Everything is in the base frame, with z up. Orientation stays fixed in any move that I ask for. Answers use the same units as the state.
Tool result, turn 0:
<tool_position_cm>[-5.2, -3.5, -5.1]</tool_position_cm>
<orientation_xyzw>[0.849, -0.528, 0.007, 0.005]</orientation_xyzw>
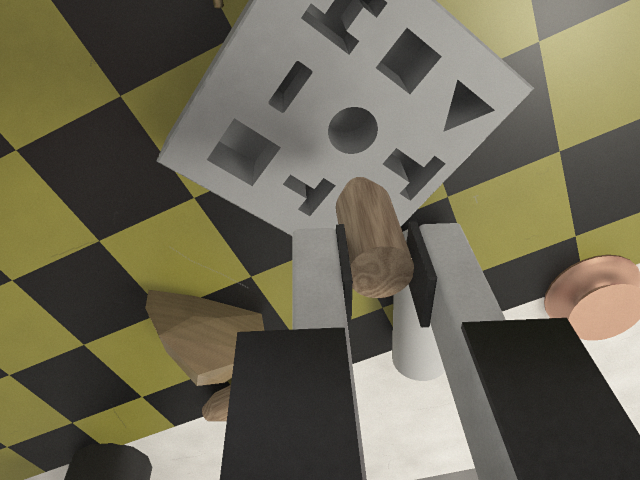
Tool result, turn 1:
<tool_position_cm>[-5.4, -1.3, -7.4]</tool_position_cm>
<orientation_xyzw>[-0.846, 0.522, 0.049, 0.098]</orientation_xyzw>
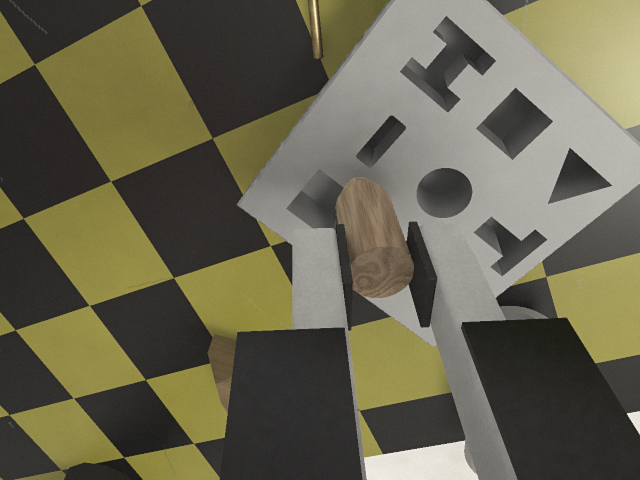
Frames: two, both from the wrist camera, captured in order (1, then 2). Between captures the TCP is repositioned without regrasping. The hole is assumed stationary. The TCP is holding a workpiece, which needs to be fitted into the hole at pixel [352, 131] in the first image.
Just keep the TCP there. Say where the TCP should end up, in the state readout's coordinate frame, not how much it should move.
[-5.4, -1.3, -7.4]
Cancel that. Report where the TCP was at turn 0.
[-5.2, -3.5, -5.1]
